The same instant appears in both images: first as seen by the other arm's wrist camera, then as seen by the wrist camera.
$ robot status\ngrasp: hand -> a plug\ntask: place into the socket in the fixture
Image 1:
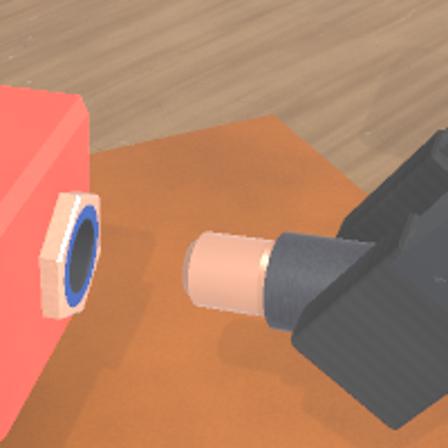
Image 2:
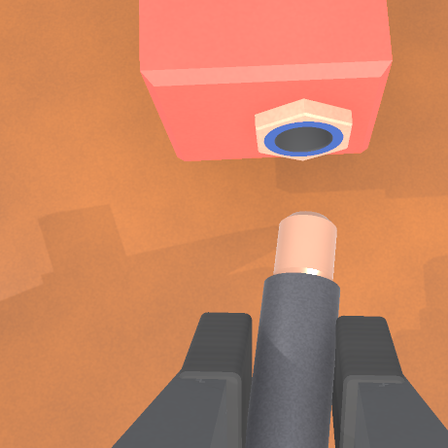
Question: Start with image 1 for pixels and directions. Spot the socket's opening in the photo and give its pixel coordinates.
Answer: (81, 256)
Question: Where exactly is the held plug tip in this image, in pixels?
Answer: (193, 267)
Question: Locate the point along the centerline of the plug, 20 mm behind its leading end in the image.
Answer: (319, 286)
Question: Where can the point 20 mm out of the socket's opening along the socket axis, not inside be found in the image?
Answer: (207, 278)
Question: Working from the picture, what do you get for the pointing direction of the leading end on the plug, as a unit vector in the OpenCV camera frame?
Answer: [-0.89, -0.18, 0.42]
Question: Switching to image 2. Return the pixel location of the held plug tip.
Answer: (308, 220)
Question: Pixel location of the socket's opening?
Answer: (303, 140)
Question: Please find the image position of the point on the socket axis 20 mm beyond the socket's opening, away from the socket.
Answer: (310, 234)
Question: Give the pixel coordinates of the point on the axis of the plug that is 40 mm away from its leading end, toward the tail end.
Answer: (288, 427)
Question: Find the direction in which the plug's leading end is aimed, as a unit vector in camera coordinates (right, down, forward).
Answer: [0.09, -0.93, 0.36]
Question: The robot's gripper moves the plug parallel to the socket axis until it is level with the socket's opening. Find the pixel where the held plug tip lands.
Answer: (303, 136)
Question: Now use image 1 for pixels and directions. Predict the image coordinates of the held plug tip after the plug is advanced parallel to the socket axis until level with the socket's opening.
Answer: (81, 247)
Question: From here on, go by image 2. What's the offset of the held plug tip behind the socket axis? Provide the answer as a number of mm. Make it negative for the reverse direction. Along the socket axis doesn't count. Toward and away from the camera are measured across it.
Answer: -1.7
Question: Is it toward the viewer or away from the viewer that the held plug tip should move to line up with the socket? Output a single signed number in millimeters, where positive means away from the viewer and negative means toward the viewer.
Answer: 1.7
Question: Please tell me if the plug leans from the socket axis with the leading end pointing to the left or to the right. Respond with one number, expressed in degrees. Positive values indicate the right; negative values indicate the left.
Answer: 8.6
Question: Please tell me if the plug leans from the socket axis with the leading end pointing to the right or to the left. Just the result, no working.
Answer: right
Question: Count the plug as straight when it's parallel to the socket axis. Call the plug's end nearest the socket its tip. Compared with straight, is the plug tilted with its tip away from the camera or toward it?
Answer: It's tilted with its tip away from the camera.
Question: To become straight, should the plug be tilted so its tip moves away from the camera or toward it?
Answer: It should be tilted so its tip moves toward the camera.
